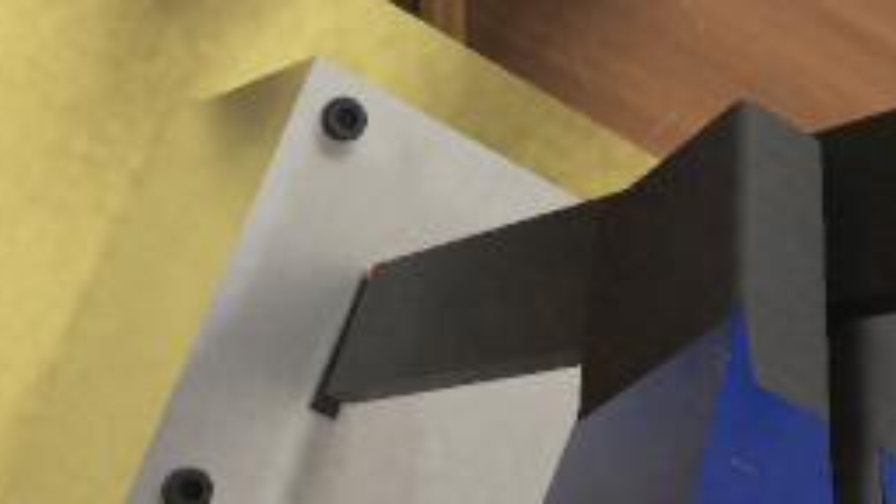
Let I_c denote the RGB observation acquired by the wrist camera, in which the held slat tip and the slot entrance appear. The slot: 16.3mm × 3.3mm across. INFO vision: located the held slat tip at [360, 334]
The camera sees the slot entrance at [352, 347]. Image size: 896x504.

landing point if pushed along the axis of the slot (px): [352, 335]
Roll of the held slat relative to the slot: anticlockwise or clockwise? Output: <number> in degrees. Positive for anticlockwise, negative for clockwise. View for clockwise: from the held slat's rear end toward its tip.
0
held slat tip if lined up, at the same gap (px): [360, 346]
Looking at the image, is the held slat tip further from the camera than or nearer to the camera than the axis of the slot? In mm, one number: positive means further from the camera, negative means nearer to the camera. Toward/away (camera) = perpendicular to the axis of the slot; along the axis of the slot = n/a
0.2
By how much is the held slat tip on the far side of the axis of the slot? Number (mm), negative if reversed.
0.2
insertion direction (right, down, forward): [-0.59, 0.07, 0.80]
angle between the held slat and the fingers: 67°
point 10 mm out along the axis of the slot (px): [390, 344]
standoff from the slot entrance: 2.1 mm
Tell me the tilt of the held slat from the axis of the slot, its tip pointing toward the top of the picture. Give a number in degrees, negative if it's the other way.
-3
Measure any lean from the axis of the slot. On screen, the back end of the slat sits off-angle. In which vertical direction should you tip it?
Down
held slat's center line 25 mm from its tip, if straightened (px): [464, 323]
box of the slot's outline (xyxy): [312, 275, 391, 420]
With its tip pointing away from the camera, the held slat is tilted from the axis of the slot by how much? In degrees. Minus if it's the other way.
-1
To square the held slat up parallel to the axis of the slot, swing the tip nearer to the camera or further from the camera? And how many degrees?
1° further
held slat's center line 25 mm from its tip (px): [468, 309]
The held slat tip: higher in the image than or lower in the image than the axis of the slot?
higher
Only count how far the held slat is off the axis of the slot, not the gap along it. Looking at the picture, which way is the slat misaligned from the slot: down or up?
Up
